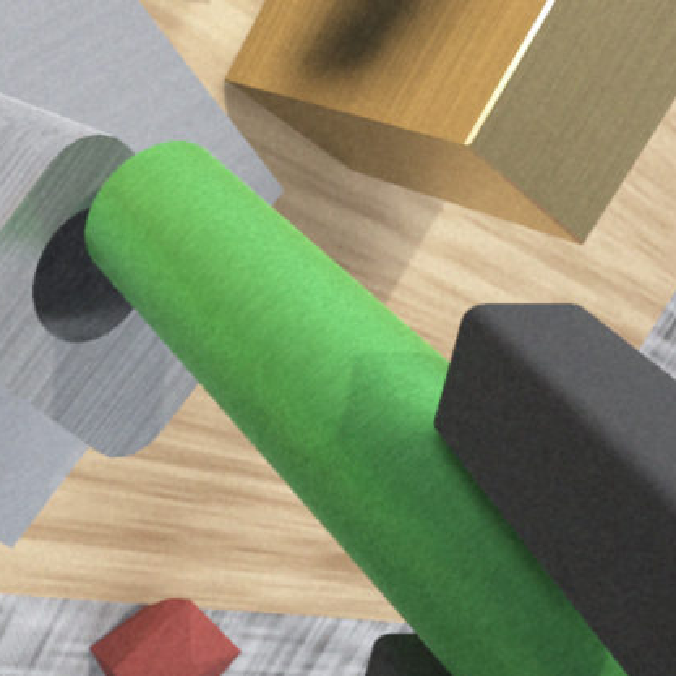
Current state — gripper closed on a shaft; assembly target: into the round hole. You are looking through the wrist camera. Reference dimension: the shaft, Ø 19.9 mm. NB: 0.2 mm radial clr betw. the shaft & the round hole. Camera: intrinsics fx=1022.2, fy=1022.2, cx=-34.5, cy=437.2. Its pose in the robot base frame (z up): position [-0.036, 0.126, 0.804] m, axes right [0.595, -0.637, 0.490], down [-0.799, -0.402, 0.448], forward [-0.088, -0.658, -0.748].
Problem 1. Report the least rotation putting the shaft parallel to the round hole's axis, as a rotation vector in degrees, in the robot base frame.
[-5, 14, 0]

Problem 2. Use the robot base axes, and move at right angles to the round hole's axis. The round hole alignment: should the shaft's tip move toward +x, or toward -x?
-x

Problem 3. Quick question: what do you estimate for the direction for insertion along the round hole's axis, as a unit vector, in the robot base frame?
[0.00, 0.00, -1.00]

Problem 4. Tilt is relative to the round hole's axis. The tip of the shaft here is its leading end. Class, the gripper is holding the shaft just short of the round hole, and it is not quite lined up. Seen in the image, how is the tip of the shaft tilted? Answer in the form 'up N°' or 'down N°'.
up 14°

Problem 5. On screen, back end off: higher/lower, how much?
Lower, 14°
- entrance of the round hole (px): (93, 275)
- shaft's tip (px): (153, 211)
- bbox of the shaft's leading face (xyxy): [85, 140, 219, 276]
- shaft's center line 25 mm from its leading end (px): (264, 323)
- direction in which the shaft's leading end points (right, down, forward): [-0.39, -0.66, 0.65]

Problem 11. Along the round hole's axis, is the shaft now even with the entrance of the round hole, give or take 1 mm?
no
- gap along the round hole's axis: 8 mm
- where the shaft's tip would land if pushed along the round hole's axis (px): (118, 195)
